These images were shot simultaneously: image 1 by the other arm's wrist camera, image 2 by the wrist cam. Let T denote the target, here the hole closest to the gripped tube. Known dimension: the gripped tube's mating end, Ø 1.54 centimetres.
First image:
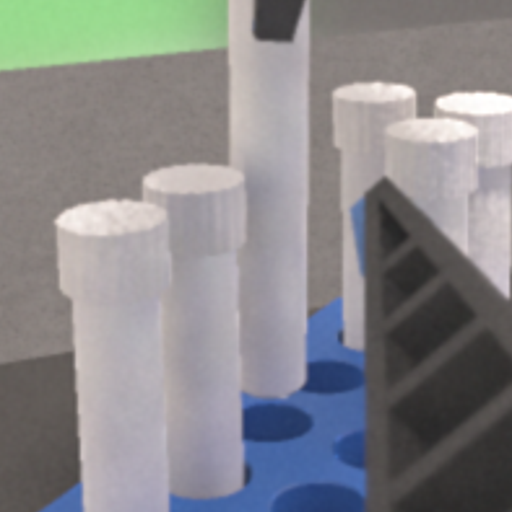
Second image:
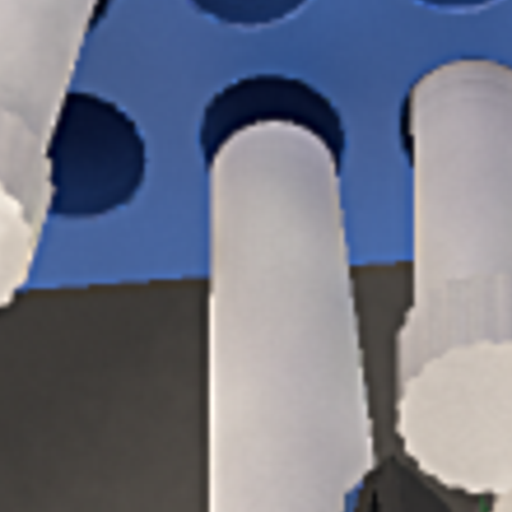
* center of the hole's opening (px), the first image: x=269, y=421
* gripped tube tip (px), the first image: x=269, y=381
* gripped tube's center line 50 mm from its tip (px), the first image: x=269, y=164
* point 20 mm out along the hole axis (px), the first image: x=267, y=333
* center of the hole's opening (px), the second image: x=272, y=142
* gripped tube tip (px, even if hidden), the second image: x=273, y=175
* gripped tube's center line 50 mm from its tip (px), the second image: x=286, y=385
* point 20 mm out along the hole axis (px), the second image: x=262, y=223
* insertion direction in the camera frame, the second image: [-0.01, -0.49, 0.87]
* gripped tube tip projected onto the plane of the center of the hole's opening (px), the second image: x=277, y=137
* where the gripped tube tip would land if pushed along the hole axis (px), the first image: x=270, y=423

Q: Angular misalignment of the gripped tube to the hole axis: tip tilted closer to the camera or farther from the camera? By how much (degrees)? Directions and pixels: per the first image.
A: farther, 7°

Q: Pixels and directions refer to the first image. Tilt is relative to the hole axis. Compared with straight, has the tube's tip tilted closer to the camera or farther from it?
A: Farther from the camera.
